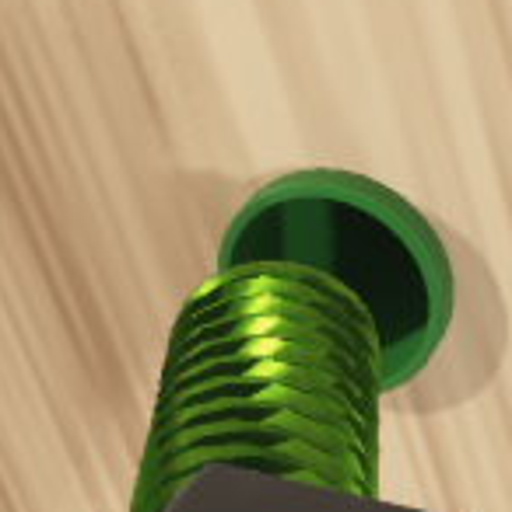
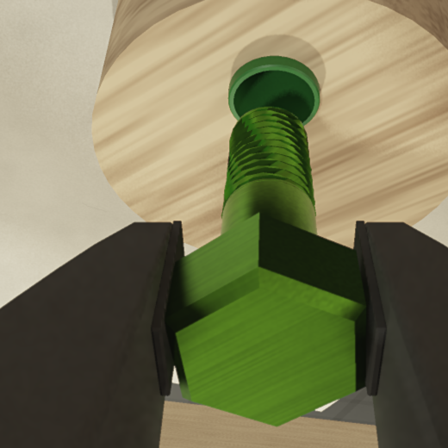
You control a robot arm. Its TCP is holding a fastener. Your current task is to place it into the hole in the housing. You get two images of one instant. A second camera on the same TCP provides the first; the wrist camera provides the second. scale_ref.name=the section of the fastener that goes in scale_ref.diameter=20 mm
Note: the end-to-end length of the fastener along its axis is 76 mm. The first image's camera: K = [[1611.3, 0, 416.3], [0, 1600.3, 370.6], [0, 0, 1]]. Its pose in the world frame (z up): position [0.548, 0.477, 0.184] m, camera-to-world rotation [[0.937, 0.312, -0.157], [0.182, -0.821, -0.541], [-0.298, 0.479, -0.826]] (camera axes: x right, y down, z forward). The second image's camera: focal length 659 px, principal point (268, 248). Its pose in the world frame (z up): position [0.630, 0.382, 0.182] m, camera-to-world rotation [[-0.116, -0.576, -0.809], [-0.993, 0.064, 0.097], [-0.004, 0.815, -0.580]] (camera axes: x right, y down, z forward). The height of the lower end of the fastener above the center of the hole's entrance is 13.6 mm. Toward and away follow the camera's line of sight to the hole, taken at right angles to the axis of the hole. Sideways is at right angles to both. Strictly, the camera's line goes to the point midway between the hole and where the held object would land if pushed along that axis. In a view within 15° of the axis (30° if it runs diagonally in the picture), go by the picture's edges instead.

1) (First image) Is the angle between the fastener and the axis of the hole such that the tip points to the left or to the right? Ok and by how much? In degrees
Left, 17 deg
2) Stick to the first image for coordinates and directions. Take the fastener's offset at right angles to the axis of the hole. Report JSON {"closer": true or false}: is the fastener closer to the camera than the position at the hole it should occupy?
{"closer": true}
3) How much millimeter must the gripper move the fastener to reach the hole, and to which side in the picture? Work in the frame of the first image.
0.8 mm to the right
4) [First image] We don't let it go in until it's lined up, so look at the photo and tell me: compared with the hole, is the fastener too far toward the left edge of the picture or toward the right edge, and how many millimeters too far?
Toward the left edge, 0.8 mm
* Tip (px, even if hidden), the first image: (276, 346)
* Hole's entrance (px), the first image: (327, 295)
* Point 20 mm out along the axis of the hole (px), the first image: (250, 392)
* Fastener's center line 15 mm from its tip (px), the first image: (263, 446)
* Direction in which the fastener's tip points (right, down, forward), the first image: [0.00, -0.58, 0.81]
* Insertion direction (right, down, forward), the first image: [0.30, -0.48, 0.83]
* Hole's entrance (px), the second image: (274, 102)
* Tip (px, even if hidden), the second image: (268, 140)
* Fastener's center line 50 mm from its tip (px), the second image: (269, 262)
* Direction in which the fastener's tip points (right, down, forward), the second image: [0.00, -0.59, 0.80]
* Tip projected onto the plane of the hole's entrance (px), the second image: (269, 103)
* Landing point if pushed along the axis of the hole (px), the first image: (327, 283)
